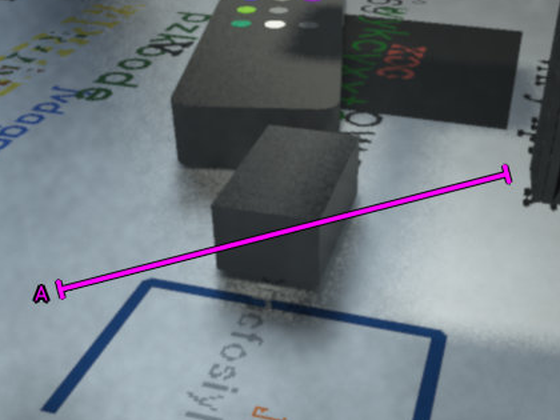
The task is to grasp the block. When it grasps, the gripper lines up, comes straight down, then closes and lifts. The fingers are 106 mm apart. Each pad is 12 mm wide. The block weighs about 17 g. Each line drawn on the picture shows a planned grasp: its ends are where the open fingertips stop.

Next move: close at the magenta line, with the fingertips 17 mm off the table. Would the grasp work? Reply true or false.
false
